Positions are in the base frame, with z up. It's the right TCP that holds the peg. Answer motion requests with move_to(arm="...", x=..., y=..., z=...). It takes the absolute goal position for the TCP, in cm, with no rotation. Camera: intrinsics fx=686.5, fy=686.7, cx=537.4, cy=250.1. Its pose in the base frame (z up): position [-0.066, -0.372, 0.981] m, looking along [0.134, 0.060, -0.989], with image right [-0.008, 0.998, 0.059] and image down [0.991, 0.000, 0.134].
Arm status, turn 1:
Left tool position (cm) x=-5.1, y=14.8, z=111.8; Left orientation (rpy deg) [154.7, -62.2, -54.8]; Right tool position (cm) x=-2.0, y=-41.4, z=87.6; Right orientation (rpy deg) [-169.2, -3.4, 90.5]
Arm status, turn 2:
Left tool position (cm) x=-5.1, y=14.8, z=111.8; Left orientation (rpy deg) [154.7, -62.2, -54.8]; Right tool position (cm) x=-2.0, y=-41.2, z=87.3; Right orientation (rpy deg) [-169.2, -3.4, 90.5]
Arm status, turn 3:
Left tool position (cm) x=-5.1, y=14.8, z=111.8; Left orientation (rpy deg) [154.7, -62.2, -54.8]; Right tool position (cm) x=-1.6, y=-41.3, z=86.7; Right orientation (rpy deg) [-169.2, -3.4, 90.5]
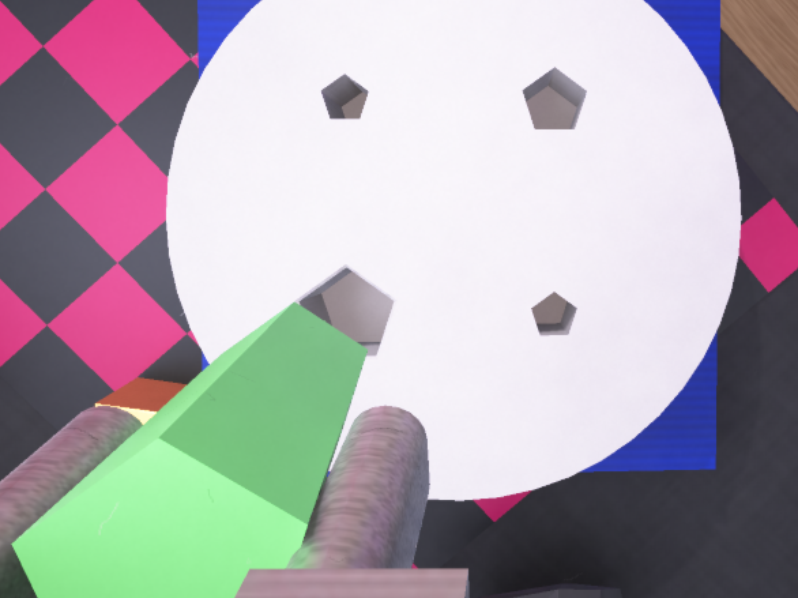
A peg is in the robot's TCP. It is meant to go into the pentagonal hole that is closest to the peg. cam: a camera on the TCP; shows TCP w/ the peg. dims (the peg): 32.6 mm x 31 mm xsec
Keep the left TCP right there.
move_to(arm="left", x=-5.1, y=14.8, z=111.8)

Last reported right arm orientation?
[-169.2, -3.4, 90.5]

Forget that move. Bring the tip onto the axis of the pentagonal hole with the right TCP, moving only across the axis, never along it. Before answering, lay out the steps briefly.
Now at x=-1.6, y=-41.3, z=86.7
Move by x=-0.3, y=-0.7, z=0.0
x: -1.6 - 0.3 = -1.9
y: -41.3 - 0.7 = -42.0
z: 86.7 + 0.0 = 86.7
Answer: move_to(arm="right", x=-1.9, y=-42.0, z=86.7)
